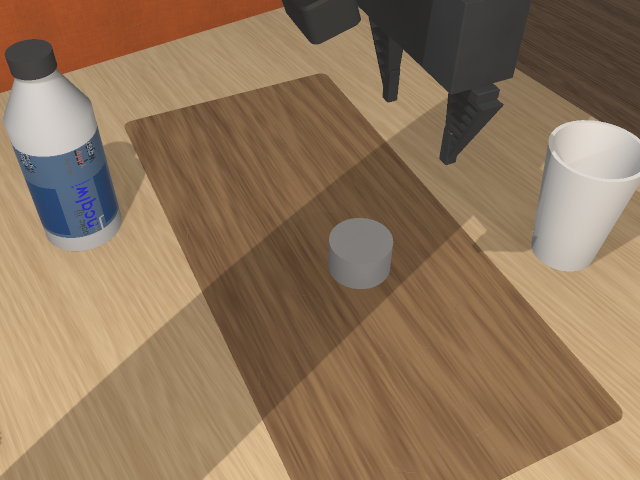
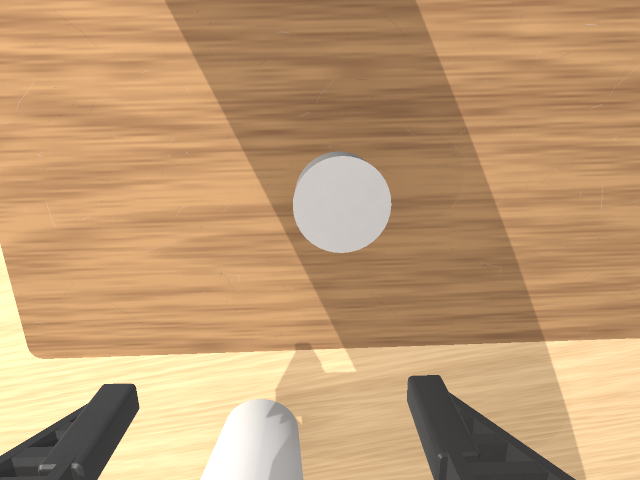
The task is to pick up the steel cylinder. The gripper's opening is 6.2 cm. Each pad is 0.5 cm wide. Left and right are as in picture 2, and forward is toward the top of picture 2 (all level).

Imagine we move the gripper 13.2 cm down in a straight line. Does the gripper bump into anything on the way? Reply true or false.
true
